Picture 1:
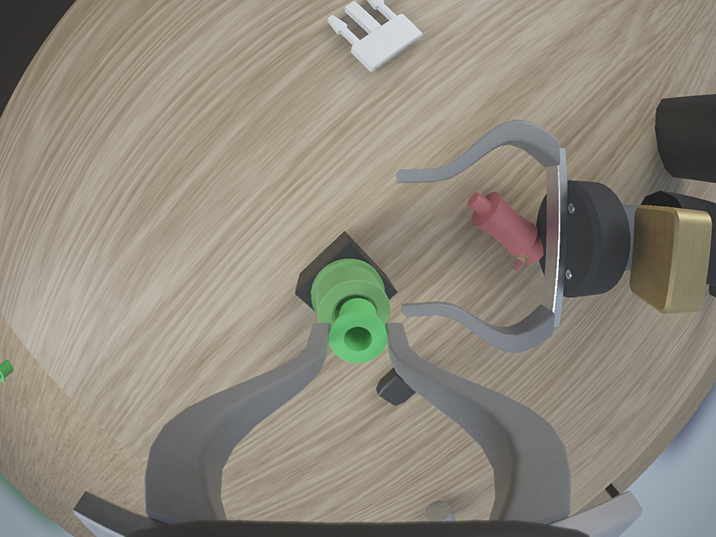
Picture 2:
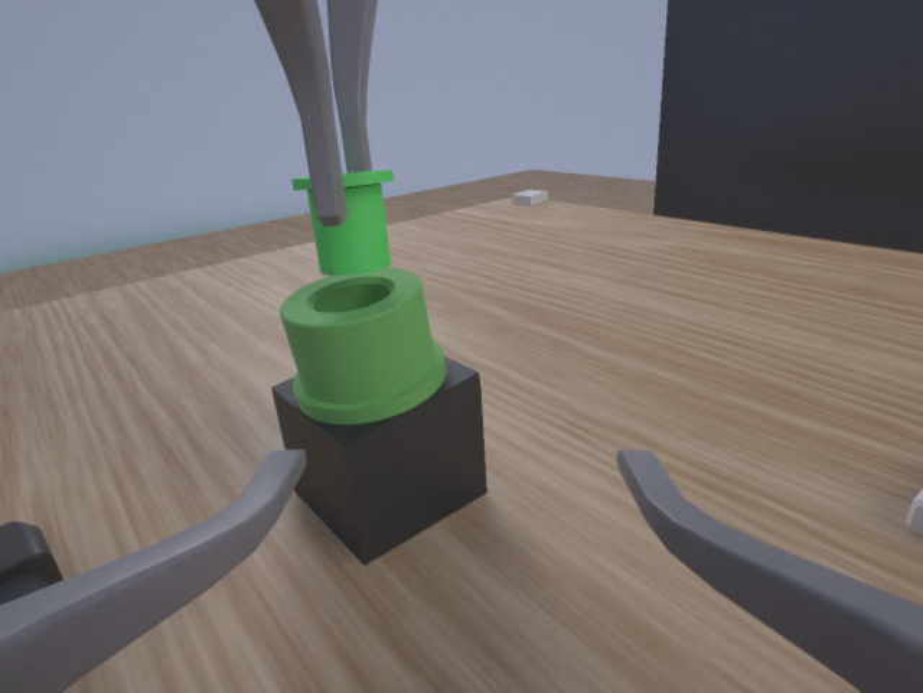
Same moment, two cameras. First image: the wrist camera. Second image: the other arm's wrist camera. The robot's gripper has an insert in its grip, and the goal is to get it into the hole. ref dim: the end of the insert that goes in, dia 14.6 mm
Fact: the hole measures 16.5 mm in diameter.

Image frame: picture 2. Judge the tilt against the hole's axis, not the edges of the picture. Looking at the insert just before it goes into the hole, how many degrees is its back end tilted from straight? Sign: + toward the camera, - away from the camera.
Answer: -9°
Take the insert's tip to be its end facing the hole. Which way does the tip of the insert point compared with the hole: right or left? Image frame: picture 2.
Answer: Left
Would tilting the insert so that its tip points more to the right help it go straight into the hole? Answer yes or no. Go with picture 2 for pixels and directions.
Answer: yes
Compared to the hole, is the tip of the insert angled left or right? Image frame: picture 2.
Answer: Left.
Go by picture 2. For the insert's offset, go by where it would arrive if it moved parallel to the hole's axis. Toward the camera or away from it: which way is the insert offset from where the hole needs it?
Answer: Toward
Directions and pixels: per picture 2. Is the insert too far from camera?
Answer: No
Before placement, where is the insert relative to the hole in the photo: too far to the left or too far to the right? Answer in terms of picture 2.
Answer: It's too far to the right.
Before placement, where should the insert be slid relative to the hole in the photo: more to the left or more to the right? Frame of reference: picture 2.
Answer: It should be slid more to the left.
